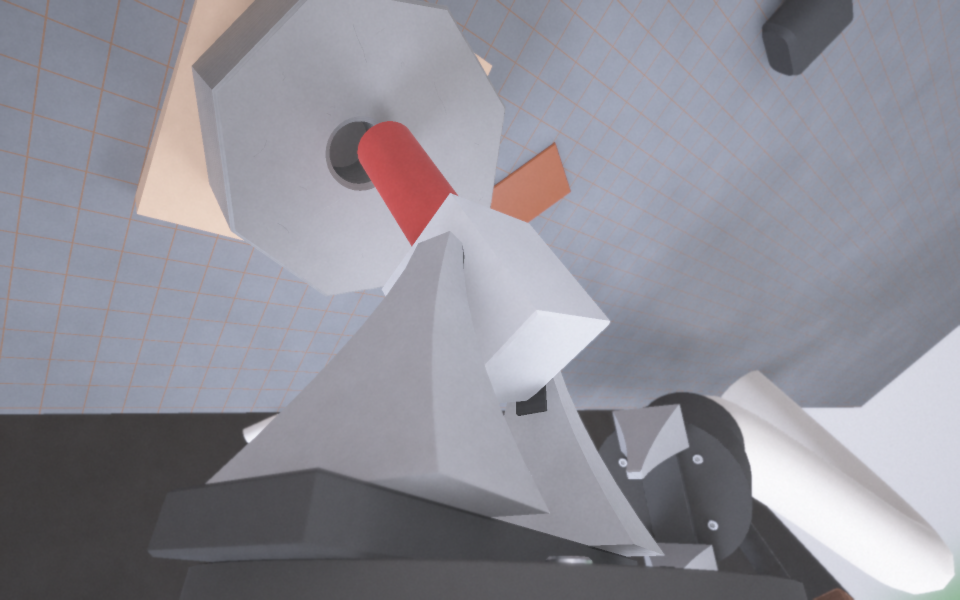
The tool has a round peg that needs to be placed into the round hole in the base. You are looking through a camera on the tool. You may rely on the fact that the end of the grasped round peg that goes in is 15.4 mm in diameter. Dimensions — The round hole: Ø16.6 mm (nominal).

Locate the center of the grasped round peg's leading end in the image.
x=386, y=148
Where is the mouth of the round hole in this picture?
x=362, y=154
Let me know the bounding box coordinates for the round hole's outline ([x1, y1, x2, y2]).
[331, 122, 391, 185]
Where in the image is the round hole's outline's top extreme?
x=357, y=122
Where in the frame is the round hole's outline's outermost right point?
x=390, y=149
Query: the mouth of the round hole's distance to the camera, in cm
13.7 cm
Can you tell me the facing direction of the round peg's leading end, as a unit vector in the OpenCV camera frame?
[-0.48, -0.72, 0.50]
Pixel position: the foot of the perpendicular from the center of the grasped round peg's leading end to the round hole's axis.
x=370, y=161
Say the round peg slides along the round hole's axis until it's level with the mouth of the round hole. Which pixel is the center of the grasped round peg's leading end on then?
x=377, y=142
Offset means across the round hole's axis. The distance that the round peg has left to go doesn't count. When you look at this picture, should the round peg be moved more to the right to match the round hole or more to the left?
left
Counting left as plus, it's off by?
-5 mm
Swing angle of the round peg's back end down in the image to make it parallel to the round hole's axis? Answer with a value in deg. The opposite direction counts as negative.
-18
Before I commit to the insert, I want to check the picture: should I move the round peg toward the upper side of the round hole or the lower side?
Move it toward the lower side in the picture.
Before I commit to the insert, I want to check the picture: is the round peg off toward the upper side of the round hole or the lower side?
It's off toward the upper side in the picture.
